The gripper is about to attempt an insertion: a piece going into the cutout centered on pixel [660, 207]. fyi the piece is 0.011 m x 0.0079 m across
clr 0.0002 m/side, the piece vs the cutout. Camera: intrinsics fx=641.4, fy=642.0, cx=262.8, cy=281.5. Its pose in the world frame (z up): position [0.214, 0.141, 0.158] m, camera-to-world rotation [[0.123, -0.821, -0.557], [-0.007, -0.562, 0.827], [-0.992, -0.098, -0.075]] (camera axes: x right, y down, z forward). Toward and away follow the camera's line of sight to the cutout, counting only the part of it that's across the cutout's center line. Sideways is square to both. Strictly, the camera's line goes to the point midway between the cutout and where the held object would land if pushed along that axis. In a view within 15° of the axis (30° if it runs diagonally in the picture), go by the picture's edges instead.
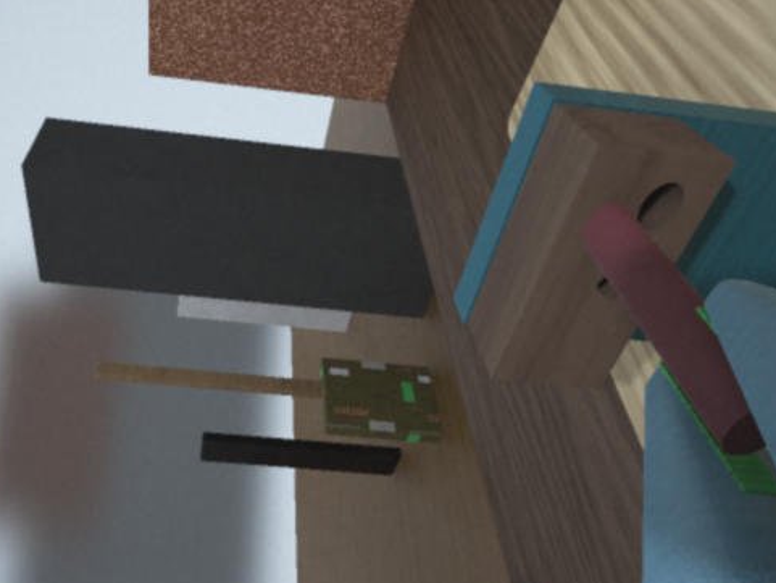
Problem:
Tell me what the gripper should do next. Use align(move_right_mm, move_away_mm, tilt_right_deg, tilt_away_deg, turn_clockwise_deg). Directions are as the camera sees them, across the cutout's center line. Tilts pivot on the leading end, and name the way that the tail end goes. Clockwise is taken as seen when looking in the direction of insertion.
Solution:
align(9.6, 11.8, 2, -2, 0)
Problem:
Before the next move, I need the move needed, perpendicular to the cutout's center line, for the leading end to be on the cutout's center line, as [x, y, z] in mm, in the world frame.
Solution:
[1.4, 0.0, -15.2]
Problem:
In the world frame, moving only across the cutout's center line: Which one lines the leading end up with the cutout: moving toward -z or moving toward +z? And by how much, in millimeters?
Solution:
-z, 15.2 mm
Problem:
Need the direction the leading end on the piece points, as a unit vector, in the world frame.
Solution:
[0.07, 1.00, 0.00]
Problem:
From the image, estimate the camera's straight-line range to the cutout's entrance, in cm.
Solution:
15.5 cm
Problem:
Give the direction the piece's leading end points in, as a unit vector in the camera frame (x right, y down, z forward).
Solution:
[0.00, -0.62, 0.78]
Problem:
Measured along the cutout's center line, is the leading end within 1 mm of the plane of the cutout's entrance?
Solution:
no
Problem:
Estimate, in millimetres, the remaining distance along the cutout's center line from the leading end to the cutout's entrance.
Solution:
8.3 mm
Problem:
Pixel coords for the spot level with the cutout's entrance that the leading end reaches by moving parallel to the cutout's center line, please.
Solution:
(586, 205)
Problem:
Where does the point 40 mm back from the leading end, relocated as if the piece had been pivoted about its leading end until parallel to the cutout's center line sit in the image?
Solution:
(726, 370)
